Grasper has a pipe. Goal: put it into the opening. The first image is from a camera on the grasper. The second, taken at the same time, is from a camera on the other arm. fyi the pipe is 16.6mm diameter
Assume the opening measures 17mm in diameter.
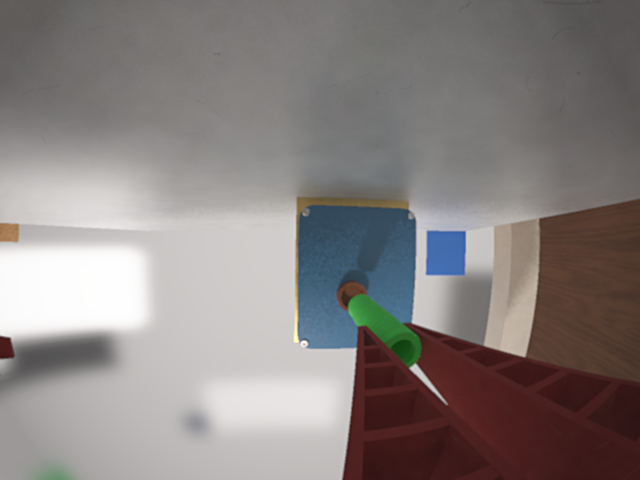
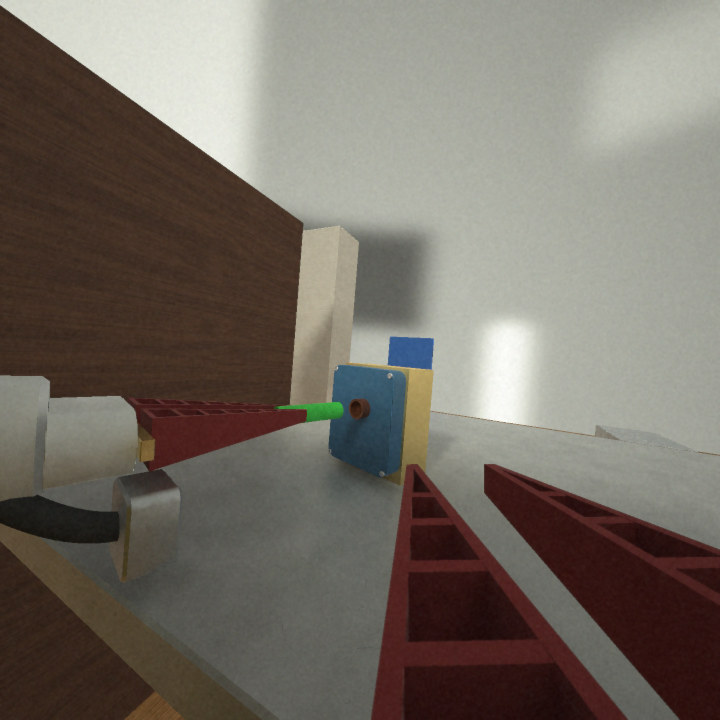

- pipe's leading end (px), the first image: (361, 307)
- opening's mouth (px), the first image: (352, 297)
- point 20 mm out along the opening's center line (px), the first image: (358, 303)
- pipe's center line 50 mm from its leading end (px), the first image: (386, 335)
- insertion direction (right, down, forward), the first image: [-0.03, 0.01, 1.00]
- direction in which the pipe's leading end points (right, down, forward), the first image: [-0.03, 0.01, 1.00]
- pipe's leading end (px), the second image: (337, 410)
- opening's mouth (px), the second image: (355, 409)
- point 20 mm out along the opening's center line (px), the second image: (342, 410)
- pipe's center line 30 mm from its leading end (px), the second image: (314, 412)
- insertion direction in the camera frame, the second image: [0.69, 0.05, 0.72]
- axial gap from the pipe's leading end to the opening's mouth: 25.5 mm
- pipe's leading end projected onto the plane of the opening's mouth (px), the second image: (355, 408)
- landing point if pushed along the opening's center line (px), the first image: (353, 298)
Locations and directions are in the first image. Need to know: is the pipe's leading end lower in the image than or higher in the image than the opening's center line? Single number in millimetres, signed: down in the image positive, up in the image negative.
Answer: 0.8
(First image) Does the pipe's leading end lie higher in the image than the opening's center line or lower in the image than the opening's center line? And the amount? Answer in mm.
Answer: lower, 0.8 mm
